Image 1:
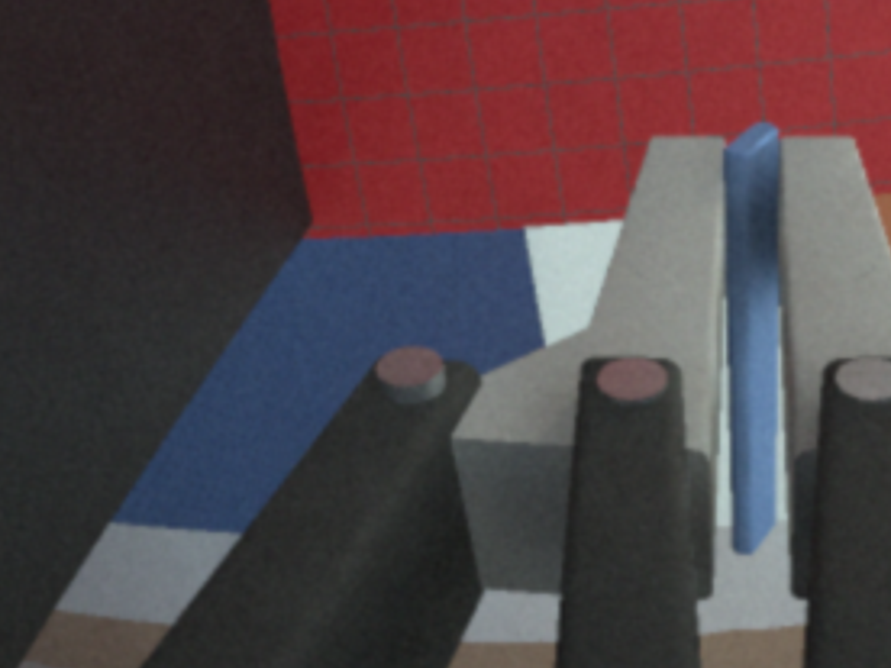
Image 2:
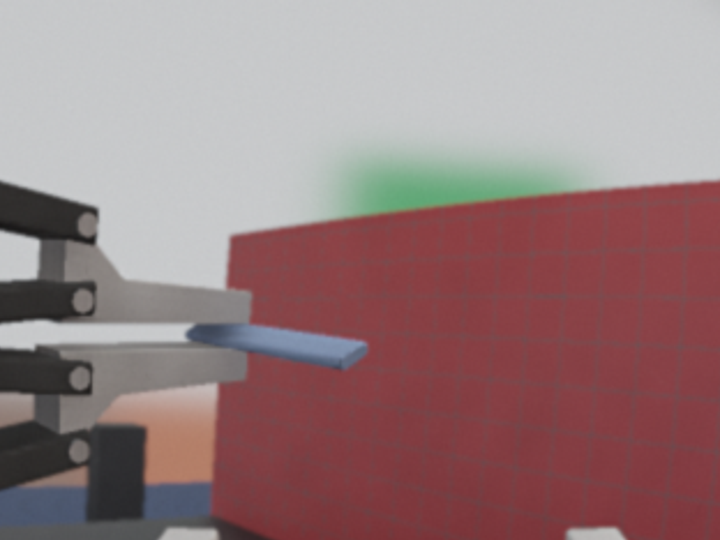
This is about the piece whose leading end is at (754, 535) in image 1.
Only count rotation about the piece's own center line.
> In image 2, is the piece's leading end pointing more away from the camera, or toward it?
toward
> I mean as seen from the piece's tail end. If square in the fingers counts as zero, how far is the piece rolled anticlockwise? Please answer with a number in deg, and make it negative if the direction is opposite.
-28
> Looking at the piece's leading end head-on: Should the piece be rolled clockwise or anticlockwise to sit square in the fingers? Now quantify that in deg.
28° clockwise
